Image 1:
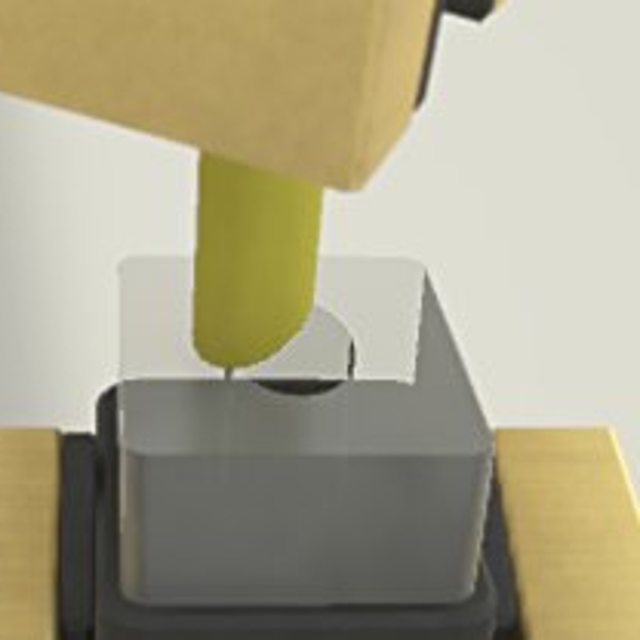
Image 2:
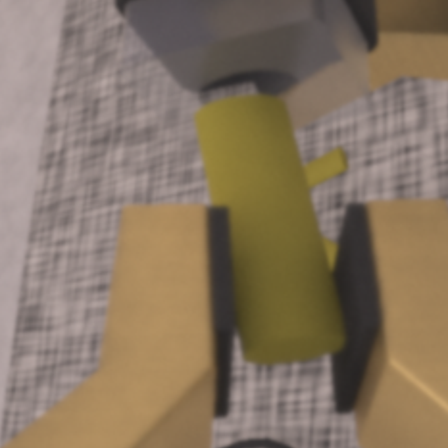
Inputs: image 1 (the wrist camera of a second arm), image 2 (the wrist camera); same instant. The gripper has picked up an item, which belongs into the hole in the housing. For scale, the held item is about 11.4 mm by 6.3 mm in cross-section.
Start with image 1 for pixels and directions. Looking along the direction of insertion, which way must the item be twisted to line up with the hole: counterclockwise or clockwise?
counterclockwise
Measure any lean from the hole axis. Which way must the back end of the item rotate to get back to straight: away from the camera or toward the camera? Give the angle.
Away from the camera, 12.6°
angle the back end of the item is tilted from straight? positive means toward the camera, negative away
+12.6°
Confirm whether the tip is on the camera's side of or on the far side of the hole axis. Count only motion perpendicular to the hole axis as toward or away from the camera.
Far side
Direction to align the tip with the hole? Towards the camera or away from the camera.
Towards
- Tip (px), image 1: x=254, y=310
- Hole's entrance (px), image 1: x=290, y=343
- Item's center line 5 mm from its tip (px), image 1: x=258, y=243
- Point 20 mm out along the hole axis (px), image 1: x=308, y=16
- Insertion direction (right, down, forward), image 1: [0.00, 0.86, 0.51]
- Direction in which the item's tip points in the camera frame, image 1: [0.01, 0.73, 0.69]
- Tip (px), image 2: x=240, y=112
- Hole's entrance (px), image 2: x=247, y=90
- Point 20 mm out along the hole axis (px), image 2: x=244, y=242
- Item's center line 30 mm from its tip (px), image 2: x=292, y=334
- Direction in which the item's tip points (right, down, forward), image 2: [-0.15, -0.82, 0.55]
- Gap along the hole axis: 1 mm
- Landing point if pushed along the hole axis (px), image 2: x=240, y=103
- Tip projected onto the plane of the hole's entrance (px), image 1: x=253, y=329
